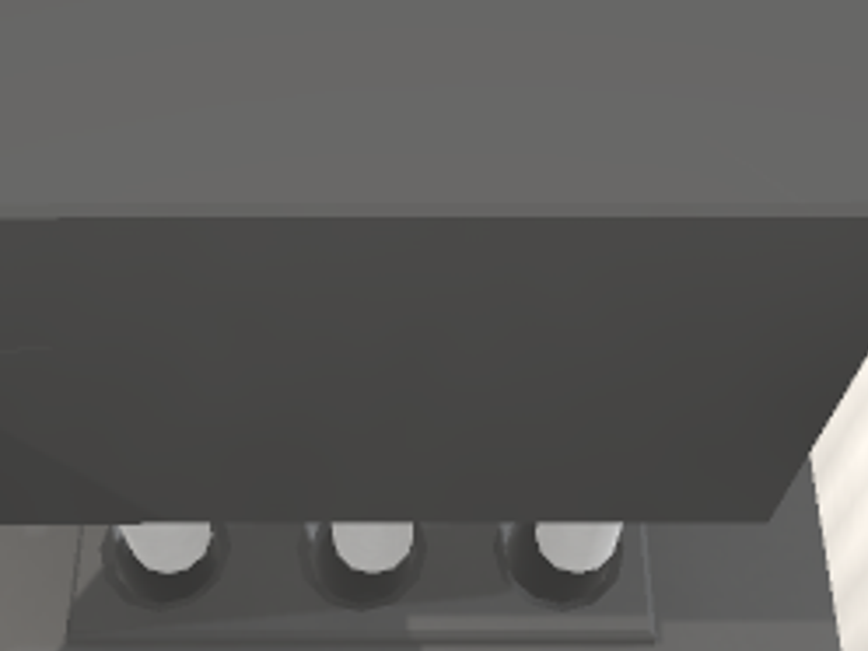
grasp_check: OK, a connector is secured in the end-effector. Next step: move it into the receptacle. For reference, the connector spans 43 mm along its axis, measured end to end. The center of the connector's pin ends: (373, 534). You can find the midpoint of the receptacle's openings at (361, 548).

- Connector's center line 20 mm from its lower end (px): (361, 378)
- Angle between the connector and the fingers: 90 deg
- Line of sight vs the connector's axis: 21 deg
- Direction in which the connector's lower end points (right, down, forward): [0.00, 0.50, 0.86]
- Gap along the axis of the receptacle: 2.7 mm
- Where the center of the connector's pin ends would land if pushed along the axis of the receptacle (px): (374, 550)

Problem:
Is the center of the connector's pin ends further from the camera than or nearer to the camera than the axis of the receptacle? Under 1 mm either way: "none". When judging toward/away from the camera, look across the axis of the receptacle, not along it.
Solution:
none

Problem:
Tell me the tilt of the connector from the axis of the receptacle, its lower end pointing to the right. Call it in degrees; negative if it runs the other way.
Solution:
0
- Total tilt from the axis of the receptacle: 0 deg
